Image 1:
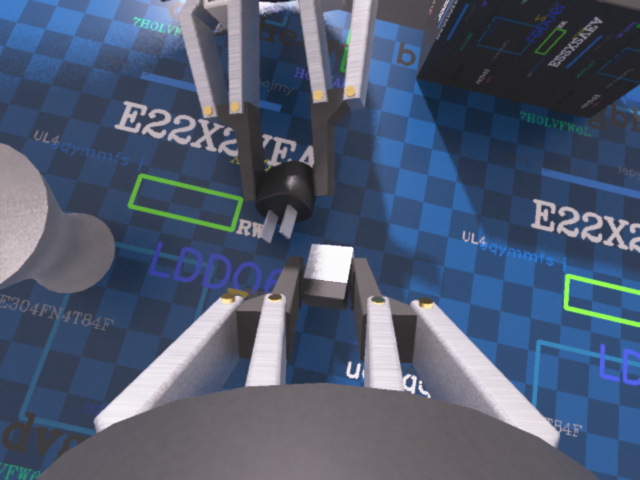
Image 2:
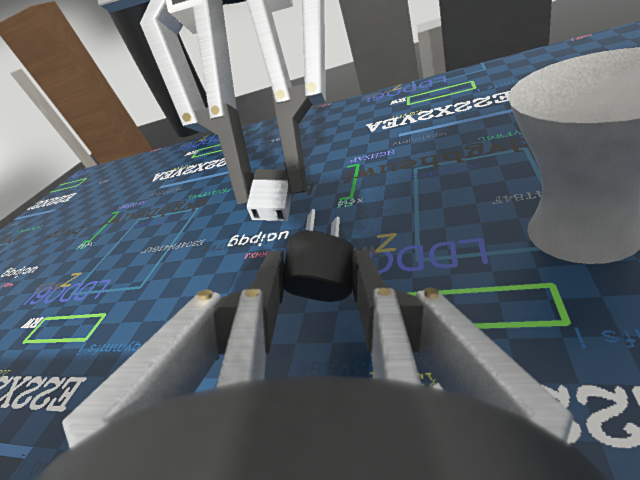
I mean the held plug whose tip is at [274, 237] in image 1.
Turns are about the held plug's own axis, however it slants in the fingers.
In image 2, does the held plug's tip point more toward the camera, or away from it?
Away

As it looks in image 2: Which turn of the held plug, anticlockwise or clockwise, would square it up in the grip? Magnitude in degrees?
Anticlockwise, 22°

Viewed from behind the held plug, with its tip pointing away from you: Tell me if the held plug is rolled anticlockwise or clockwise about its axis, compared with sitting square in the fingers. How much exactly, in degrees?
Clockwise, 22°

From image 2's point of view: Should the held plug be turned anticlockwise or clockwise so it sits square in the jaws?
Anticlockwise
